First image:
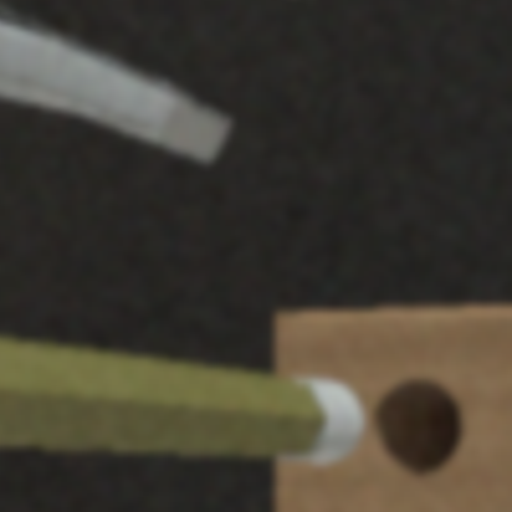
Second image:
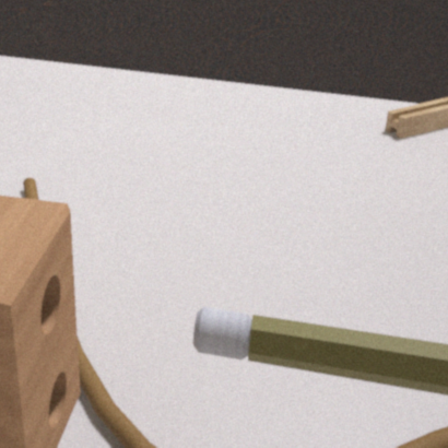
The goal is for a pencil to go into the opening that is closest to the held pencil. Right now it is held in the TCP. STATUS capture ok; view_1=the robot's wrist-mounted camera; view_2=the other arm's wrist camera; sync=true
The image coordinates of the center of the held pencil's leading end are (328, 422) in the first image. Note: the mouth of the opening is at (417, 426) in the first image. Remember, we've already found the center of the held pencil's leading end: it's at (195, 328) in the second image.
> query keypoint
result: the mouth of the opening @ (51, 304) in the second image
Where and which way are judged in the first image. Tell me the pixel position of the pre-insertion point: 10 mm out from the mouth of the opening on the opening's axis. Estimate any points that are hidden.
(387, 424)

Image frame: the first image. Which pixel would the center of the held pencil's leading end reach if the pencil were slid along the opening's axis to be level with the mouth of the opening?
(422, 429)

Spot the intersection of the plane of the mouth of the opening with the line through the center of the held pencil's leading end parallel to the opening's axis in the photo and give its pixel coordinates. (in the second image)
(52, 303)

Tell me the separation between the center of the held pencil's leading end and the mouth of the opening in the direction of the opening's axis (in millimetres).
28.5 mm

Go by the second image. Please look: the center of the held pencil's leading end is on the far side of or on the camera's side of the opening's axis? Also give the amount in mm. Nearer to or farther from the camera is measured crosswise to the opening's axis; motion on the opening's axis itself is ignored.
Far side, 0.7 mm

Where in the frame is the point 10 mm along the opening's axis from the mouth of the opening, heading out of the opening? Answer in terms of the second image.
(99, 312)
